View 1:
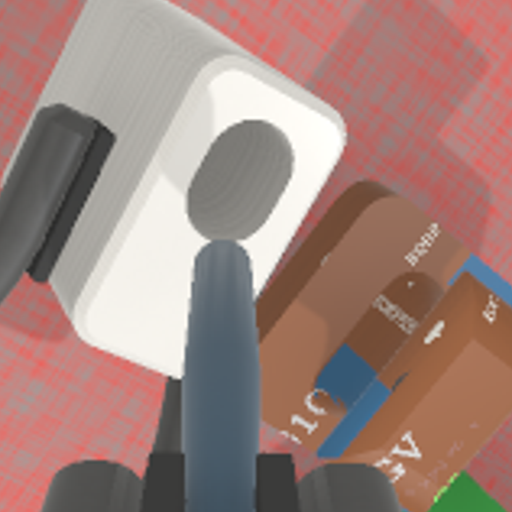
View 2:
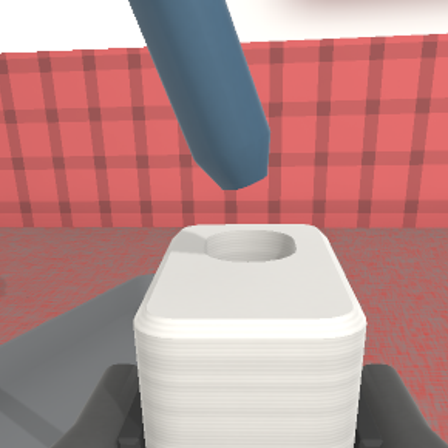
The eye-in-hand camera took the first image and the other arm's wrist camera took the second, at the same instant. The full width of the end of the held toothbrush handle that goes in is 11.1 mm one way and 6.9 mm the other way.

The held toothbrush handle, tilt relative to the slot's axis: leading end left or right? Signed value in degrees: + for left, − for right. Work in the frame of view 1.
-19.1
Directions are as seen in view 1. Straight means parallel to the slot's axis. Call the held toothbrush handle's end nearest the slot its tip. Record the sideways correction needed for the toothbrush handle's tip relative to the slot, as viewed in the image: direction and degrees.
Left, 19.1°
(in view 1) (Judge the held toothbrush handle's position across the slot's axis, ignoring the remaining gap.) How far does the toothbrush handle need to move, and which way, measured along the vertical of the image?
8.2 mm toward the top
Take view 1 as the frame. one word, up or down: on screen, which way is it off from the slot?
down
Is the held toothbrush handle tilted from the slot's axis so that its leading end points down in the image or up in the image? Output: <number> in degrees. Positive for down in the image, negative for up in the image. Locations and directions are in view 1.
9.0
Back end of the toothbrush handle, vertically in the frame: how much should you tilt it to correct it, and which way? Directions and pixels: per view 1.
9.0°, down
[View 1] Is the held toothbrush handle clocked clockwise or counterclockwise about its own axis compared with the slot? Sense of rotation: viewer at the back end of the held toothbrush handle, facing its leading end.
counterclockwise
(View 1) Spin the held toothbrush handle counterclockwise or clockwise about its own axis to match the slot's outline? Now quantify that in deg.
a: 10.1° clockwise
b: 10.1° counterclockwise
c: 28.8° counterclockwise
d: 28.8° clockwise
d
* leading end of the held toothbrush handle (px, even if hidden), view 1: (222, 277)
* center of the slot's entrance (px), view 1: (240, 183)
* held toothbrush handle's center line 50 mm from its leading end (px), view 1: (220, 425)
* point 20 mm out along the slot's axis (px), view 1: (300, 240)
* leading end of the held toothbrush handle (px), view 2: (244, 182)
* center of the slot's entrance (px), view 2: (249, 244)
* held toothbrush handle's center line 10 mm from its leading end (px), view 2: (208, 88)
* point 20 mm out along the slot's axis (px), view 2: (249, 74)
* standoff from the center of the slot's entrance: 9.5 mm
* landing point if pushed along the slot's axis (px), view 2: (244, 266)
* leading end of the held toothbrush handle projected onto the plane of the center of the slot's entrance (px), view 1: (198, 249)
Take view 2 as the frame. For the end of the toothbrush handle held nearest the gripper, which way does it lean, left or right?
left
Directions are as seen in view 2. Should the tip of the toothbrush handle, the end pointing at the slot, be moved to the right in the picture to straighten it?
No
